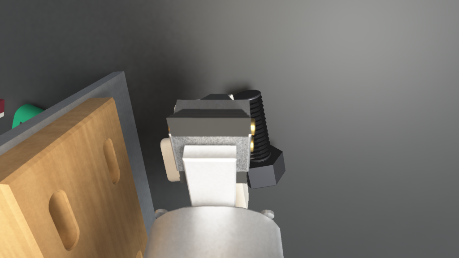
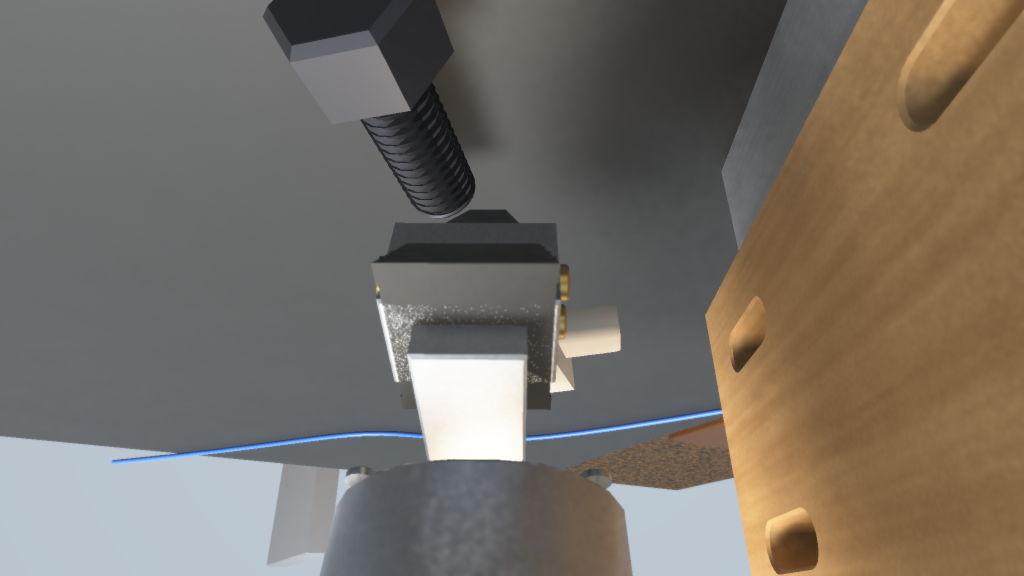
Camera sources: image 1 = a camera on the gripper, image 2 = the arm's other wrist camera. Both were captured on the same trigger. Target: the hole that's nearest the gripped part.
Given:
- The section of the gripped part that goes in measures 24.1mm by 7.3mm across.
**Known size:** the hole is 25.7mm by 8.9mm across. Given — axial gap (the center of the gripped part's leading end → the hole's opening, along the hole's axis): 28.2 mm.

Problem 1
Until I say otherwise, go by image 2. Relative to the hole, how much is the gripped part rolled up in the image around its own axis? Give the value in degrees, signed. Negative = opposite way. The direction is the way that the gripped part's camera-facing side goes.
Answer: -12
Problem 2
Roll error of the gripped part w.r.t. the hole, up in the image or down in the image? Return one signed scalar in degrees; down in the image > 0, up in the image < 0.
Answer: 12
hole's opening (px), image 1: [112, 161]
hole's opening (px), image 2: [746, 336]
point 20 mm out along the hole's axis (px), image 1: [149, 160]
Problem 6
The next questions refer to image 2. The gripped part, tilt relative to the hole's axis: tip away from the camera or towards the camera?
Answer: towards
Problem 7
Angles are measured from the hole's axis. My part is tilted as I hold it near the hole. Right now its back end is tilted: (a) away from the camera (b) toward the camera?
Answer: a
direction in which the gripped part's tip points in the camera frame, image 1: [-0.98, 0.13, 0.15]
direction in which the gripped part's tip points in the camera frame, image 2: [0.98, -0.14, -0.14]
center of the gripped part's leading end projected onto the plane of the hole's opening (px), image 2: [745, 324]
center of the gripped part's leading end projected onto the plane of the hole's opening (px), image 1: [114, 161]
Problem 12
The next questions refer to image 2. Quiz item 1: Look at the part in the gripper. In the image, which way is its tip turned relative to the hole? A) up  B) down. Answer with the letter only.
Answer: A
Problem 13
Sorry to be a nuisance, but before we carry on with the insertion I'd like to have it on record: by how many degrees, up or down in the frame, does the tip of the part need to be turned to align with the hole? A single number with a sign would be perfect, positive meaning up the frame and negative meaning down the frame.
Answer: -6°
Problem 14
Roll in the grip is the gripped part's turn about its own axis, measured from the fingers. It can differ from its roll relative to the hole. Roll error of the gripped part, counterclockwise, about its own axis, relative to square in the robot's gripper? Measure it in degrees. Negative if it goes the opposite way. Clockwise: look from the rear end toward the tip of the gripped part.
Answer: -30
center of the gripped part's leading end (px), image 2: [618, 328]
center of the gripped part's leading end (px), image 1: [166, 160]
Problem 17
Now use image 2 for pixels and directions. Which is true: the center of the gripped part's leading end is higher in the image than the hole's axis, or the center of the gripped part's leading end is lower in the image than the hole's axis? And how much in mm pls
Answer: 2.7 mm higher
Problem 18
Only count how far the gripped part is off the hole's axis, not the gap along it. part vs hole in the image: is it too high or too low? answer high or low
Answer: high
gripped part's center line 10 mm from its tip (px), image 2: [574, 334]
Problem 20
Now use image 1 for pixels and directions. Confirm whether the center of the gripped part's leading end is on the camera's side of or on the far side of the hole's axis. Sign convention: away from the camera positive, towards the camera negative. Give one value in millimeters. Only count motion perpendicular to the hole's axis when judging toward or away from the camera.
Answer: 2.7
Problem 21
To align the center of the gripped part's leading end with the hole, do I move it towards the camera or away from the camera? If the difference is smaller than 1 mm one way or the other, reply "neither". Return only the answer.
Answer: towards
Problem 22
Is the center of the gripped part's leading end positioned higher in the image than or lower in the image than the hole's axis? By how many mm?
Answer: 0.1 mm lower
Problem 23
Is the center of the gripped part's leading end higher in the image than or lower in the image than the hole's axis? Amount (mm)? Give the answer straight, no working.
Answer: 0.1 mm lower
